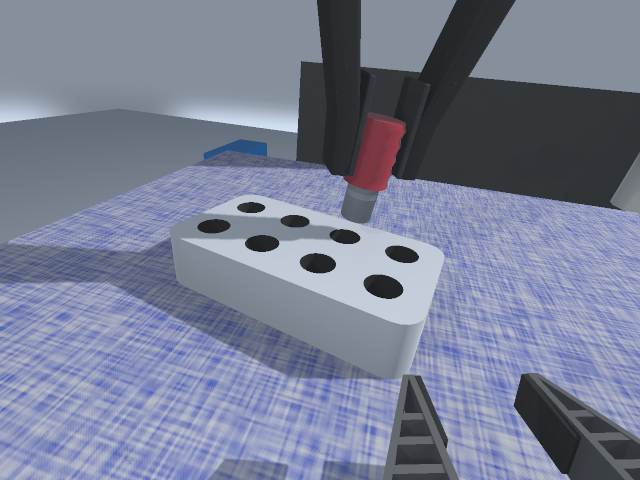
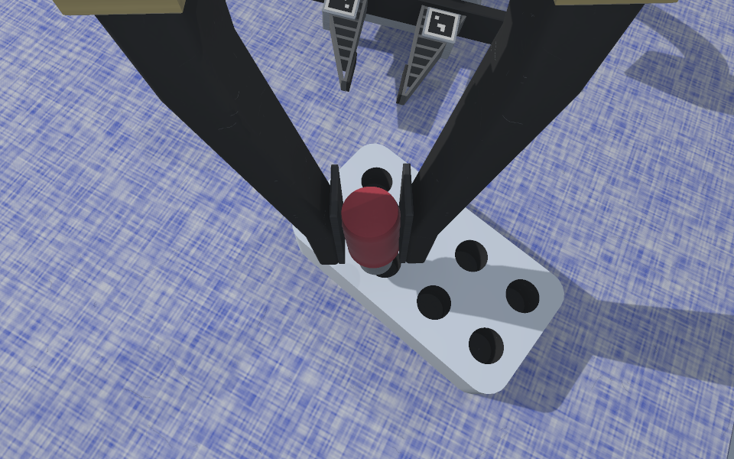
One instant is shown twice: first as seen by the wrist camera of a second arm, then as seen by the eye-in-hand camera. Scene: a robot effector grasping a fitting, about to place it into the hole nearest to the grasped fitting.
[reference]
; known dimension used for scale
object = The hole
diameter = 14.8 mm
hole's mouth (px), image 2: (384, 261)
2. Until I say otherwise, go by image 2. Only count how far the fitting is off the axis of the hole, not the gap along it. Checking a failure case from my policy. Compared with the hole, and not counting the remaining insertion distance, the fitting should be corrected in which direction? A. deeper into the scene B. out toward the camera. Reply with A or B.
A
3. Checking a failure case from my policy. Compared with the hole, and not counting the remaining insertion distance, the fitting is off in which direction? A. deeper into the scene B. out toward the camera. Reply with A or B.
B
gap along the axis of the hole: 9.6 mm
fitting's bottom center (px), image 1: (355, 216)
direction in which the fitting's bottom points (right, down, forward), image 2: [0.06, 0.41, 0.91]
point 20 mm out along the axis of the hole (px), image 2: (388, 247)
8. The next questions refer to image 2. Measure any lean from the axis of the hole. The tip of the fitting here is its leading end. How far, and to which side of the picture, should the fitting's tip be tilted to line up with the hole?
7° to the left
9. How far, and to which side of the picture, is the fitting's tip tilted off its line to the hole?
7° to the right
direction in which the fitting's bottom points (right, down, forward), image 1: [-0.20, 0.85, 0.48]
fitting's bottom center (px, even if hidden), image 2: (375, 259)
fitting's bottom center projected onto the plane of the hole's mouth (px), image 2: (374, 265)
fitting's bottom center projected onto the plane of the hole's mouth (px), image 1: (352, 234)
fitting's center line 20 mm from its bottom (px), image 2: (373, 240)
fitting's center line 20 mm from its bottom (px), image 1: (366, 176)
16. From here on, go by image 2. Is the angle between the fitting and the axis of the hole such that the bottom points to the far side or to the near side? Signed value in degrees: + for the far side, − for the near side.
-3
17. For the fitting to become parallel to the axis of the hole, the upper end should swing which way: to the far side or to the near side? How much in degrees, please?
3° to the near side
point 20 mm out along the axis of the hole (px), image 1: (350, 197)
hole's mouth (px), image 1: (344, 236)
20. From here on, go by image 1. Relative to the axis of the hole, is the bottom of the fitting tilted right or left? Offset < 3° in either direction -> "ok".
left
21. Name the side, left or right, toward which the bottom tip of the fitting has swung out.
left
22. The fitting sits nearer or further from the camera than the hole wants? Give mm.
Further, 3.3 mm.
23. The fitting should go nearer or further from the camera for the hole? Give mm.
Nearer, 3.3 mm.
